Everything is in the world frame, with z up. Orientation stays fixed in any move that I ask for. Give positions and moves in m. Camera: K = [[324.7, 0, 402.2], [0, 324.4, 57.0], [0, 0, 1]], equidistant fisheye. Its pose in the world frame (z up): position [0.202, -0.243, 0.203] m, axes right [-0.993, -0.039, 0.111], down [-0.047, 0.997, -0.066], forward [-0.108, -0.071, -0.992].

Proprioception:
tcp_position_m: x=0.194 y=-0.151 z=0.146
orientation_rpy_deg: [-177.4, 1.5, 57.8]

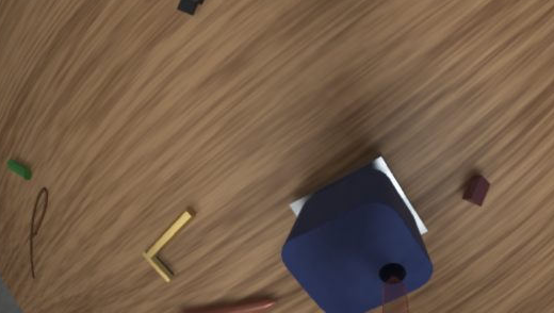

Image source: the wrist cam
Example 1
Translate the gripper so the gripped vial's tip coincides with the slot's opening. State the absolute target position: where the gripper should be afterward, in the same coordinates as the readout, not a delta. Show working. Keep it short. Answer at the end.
Now at x=0.194 y=-0.151 z=0.146
Move by x=0.001 y=-0.003 z=0.000
x: 0.194 + 0.001 = 0.195
y: -0.151 - 0.003 = -0.154
z: 0.146 + 0.000 = 0.146
Answer: x=0.195 y=-0.154 z=0.146

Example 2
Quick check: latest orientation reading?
[-177.4, 1.5, 57.8]

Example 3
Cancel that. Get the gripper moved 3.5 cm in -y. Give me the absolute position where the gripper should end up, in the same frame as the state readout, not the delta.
x=0.194 y=-0.186 z=0.146
